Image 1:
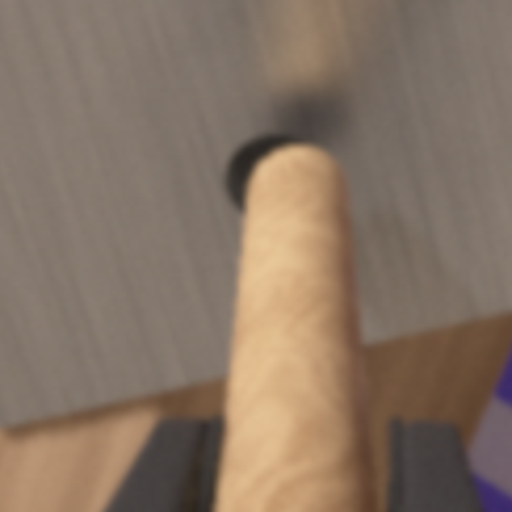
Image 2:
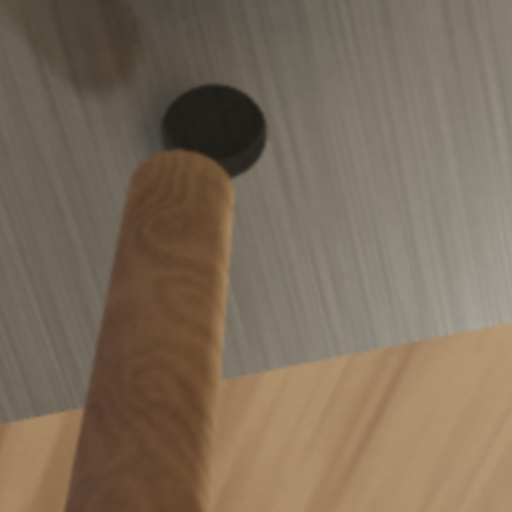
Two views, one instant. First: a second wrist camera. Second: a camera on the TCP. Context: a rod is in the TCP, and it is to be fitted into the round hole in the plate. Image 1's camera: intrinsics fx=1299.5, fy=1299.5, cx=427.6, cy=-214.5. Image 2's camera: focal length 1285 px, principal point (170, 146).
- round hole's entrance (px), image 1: (274, 179)
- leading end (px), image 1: (299, 195)
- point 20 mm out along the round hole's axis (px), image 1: (262, 255)
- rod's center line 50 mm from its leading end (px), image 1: (298, 385)
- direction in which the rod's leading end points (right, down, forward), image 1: [-0.10, -0.08, 0.99]
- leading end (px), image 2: (180, 194)
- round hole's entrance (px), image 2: (213, 133)
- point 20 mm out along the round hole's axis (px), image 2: (215, 199)
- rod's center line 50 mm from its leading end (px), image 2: (141, 480)
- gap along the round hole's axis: 11.1 mm
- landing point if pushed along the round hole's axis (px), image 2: (182, 158)
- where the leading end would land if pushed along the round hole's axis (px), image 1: (303, 156)
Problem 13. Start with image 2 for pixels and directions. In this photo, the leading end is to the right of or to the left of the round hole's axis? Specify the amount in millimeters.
left, 4.4 mm
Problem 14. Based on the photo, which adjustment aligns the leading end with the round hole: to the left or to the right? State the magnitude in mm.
right, 4.4 mm
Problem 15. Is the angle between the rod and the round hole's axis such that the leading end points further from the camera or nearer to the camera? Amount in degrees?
nearer, 8°
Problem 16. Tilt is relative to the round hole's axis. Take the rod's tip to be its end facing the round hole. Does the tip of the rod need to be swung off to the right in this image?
No.
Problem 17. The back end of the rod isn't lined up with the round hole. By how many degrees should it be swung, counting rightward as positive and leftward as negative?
+4°
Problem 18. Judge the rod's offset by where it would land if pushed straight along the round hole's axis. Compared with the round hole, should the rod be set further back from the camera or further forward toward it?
Further forward
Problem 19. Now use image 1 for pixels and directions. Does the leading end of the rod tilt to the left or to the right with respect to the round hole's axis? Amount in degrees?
left, 2°
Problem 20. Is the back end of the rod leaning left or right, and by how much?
Right, 2°
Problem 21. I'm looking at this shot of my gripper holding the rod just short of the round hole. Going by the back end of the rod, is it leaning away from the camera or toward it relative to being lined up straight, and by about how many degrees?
Toward the camera, 9°
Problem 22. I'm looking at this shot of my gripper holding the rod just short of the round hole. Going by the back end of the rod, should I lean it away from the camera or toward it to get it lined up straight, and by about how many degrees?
Away from the camera, 9°
